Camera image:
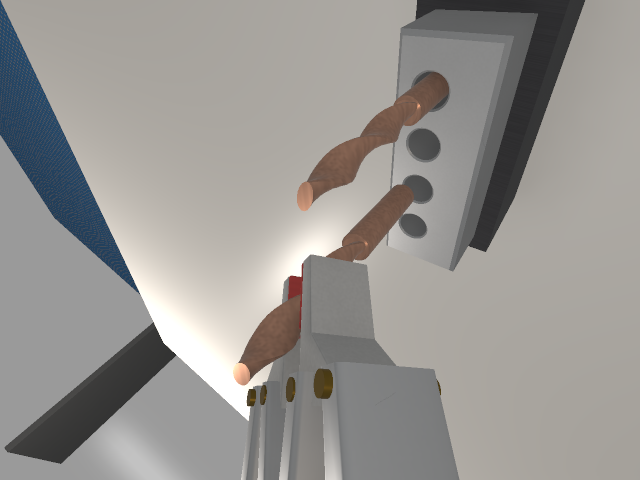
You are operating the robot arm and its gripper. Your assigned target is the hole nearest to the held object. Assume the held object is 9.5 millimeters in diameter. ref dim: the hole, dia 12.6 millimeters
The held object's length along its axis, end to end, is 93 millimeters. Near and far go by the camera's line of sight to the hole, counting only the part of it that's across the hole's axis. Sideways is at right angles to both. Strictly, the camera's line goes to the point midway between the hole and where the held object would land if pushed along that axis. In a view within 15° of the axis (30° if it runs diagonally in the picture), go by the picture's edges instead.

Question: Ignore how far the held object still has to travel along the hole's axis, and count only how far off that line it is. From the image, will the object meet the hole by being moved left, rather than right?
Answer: No
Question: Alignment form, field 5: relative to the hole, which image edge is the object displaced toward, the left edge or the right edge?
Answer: Left edge
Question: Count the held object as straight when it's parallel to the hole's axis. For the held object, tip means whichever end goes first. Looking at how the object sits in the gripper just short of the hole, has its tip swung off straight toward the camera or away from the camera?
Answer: Its tip has swung 10° away from the camera.
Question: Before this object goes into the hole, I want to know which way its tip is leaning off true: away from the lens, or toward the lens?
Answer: Away from the lens
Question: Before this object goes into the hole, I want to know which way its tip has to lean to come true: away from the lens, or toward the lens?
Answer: Toward the lens
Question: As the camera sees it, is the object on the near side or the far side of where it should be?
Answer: the near side
